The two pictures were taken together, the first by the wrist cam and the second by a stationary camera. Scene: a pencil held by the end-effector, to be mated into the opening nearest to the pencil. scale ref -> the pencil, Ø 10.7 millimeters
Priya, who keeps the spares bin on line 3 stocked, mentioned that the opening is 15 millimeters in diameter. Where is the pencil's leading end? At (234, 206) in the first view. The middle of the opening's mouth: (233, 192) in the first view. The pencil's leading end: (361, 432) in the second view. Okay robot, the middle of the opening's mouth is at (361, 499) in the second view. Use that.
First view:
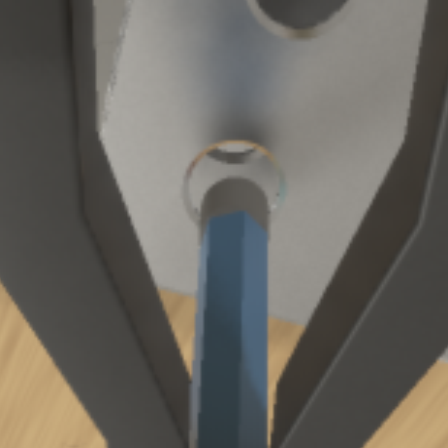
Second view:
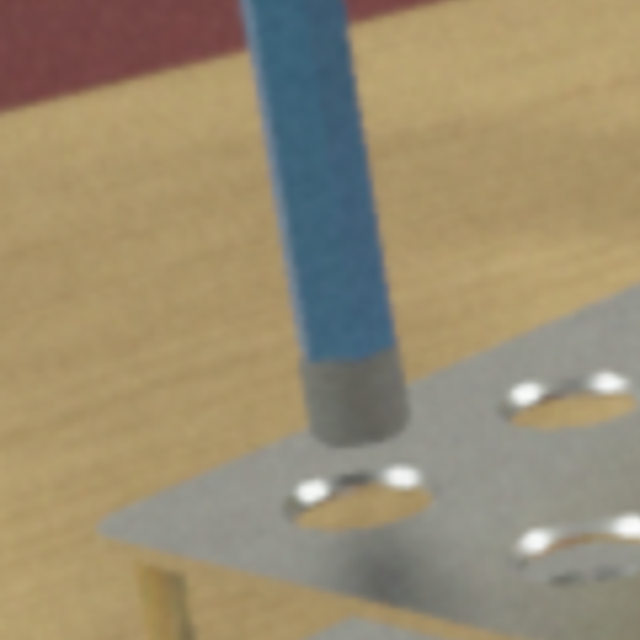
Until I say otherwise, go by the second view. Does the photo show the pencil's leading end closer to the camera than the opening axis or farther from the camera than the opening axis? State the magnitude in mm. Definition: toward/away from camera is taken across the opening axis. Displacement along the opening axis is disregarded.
Farther, 1.3 mm
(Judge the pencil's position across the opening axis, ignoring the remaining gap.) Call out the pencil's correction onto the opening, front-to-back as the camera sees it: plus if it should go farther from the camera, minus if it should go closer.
-1.3 mm
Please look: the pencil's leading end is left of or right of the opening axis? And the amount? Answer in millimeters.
Right, 1.1 mm
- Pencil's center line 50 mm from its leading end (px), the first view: (228, 413)
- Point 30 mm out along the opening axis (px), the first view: (230, 302)
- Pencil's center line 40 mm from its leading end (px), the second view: (303, 70)
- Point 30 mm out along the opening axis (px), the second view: (319, 233)
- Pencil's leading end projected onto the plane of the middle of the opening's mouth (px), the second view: (371, 494)
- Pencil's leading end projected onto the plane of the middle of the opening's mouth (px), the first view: (235, 182)
